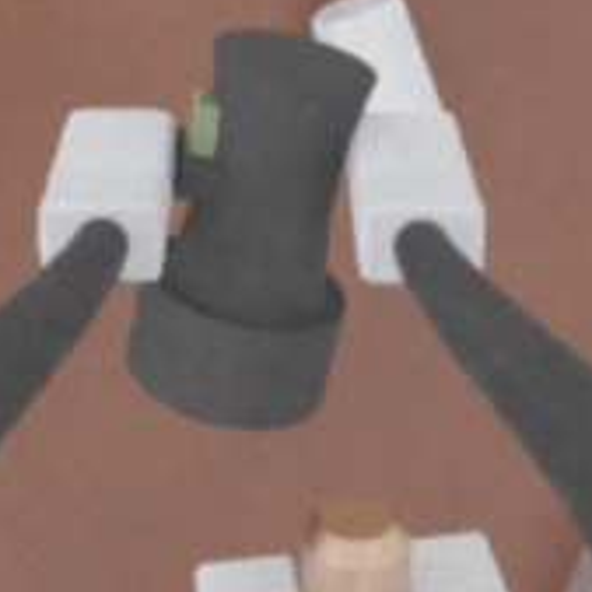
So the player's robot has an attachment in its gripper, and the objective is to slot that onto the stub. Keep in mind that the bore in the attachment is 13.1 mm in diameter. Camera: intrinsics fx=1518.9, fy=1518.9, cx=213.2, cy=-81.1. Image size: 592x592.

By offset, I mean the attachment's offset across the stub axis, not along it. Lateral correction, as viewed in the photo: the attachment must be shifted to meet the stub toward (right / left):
Right
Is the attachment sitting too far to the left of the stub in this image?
Yes
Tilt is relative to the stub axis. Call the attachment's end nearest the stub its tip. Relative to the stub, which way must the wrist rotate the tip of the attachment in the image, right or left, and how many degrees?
Right, 13.2 degrees
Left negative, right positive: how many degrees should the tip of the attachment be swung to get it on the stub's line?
13.2°
